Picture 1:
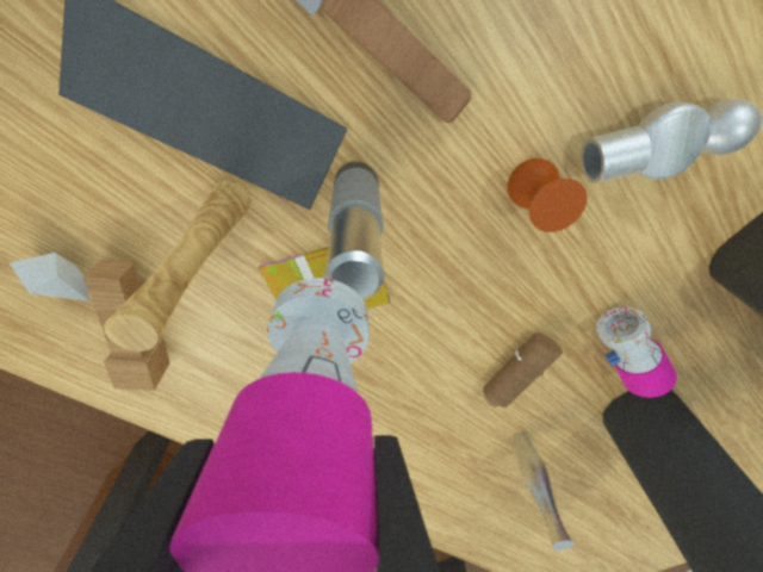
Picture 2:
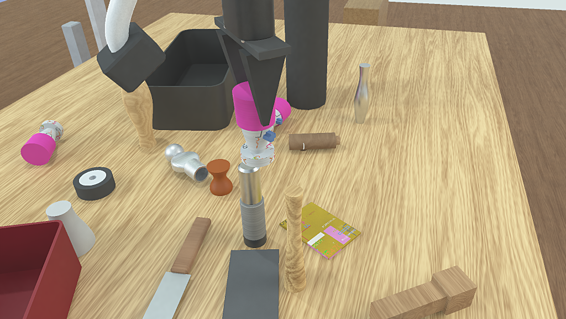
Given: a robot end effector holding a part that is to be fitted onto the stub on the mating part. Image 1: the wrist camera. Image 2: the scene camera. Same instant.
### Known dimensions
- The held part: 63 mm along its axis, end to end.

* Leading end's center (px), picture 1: [321, 316]
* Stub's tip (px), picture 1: [354, 280]
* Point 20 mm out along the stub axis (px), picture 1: [354, 320]
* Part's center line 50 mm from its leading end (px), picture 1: [291, 481]
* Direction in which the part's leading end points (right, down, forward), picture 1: [-0.01, -0.57, 0.82]
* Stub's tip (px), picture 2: [248, 164]
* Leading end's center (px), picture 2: [257, 157]
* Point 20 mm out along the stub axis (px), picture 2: [247, 145]
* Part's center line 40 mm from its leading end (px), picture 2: [255, 116]
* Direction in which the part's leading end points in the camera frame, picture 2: [0.01, 0.80, 0.59]
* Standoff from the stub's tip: 12.1 mm
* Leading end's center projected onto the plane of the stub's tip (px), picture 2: [258, 168]
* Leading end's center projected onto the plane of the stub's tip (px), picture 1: [324, 293]
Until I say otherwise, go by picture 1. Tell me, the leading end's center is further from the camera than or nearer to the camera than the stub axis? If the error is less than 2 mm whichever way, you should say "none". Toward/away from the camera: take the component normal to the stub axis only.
Further
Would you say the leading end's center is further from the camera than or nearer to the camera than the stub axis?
Further
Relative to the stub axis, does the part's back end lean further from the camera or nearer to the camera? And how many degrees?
Further, 0.4°
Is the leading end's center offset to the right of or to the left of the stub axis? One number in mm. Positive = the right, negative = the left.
-9.4
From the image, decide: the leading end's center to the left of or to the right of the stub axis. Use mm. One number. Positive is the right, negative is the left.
-9.4
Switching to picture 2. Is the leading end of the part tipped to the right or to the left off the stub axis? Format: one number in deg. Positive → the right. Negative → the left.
-0.9
